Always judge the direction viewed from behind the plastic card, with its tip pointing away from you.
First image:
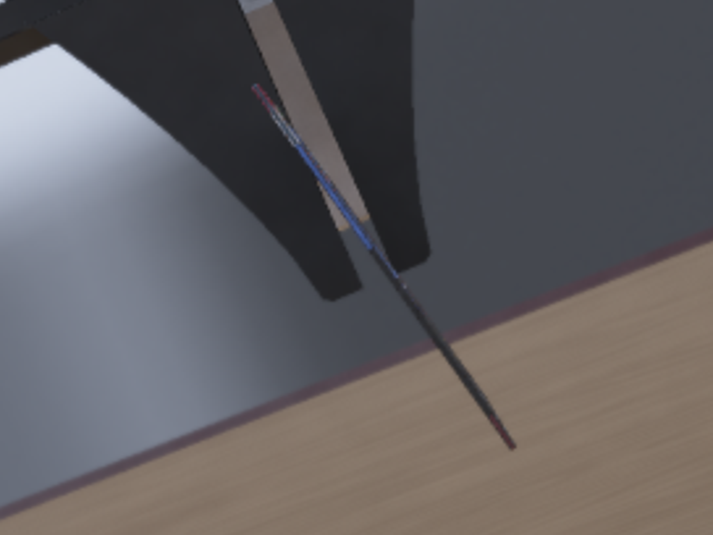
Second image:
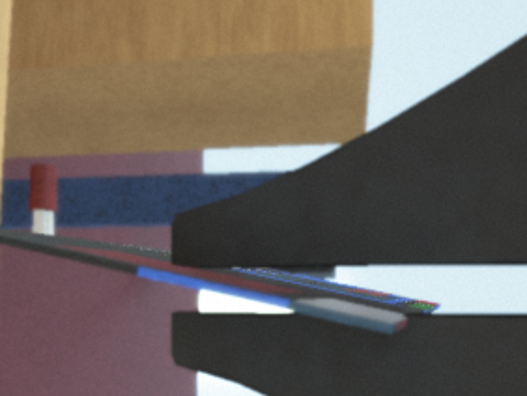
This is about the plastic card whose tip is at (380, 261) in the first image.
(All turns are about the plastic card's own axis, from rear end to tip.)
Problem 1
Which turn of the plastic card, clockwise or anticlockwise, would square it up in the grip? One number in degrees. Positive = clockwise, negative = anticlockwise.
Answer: -12
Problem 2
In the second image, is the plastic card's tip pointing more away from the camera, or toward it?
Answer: away
